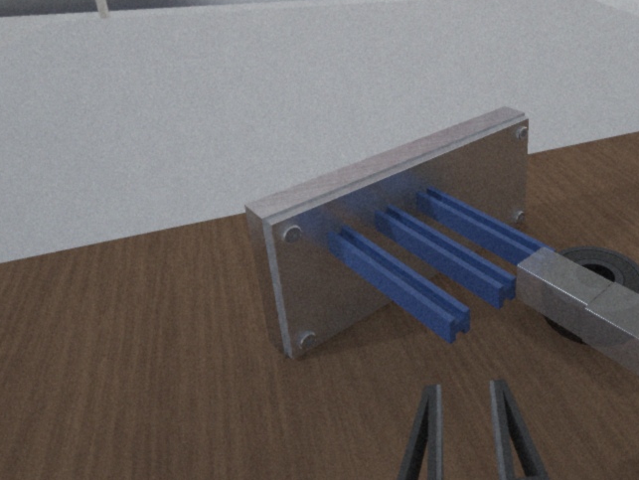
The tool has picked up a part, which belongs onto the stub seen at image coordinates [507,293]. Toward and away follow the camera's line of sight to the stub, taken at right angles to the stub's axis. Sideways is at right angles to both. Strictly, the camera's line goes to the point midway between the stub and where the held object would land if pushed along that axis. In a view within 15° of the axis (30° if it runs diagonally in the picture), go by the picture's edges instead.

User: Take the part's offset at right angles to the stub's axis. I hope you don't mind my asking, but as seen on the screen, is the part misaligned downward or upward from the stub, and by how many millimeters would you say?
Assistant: Upward, 8.5 mm

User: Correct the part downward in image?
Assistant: Yes

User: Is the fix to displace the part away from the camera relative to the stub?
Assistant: No
